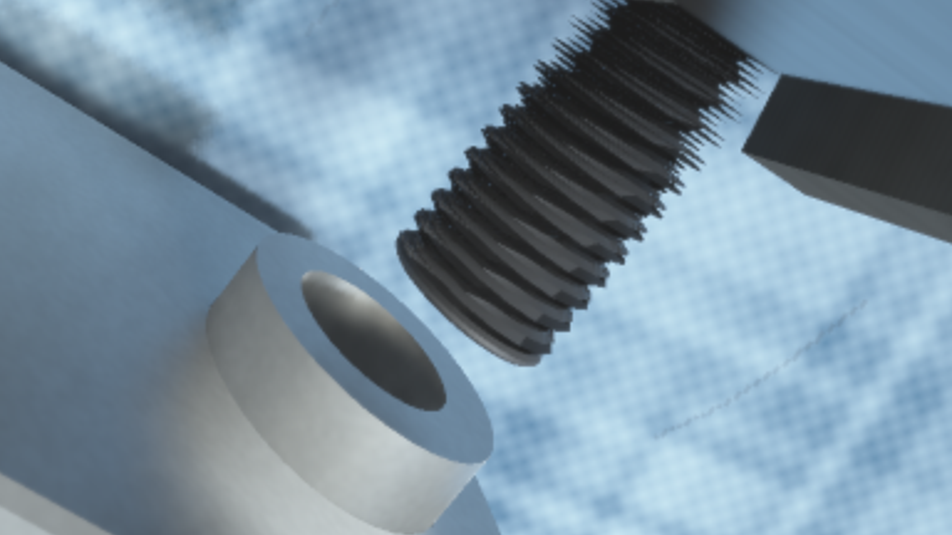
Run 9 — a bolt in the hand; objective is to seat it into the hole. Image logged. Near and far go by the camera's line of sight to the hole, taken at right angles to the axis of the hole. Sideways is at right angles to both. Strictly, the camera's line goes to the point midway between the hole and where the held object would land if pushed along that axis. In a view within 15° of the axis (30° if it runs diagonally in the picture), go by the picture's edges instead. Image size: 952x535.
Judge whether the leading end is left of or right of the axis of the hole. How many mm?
Right, 3.0 mm
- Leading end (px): x=462, y=301
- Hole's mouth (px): x=372, y=336
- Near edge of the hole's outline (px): x=349, y=362
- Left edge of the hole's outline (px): x=305, y=273
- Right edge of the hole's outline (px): x=444, y=405
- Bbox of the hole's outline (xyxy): [301, 271, 446, 411]
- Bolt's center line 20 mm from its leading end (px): x=648, y=72
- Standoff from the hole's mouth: 6.4 mm
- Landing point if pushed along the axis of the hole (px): x=406, y=370
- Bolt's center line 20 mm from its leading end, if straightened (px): x=648, y=72
